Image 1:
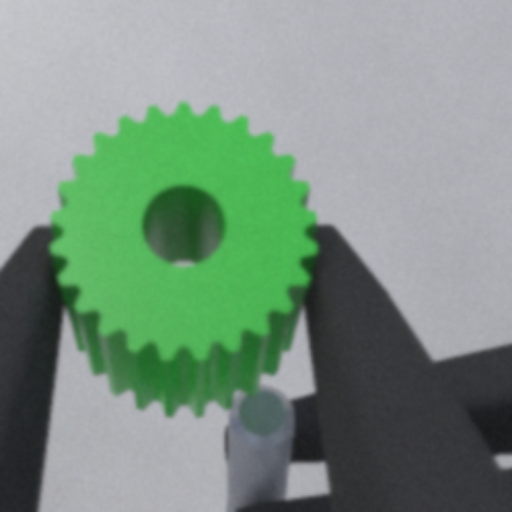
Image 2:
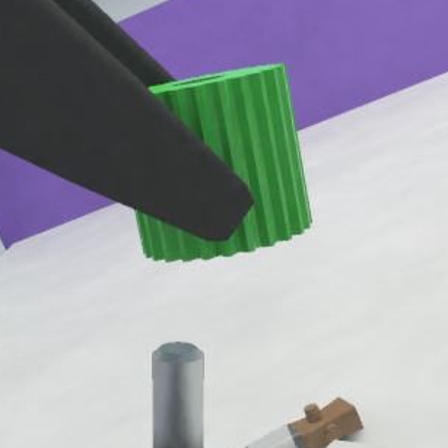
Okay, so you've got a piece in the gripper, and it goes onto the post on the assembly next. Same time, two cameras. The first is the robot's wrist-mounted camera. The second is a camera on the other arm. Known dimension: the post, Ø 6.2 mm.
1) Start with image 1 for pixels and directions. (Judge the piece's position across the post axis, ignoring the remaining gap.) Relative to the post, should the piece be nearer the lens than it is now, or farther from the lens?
Nearer

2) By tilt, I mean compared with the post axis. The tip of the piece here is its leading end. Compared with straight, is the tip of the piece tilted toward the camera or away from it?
The tip is tilted 11° away from the camera.

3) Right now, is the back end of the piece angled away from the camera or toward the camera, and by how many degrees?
Toward the camera, 11 degrees

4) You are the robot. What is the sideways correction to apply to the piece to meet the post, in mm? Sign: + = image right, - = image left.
+7.3 mm
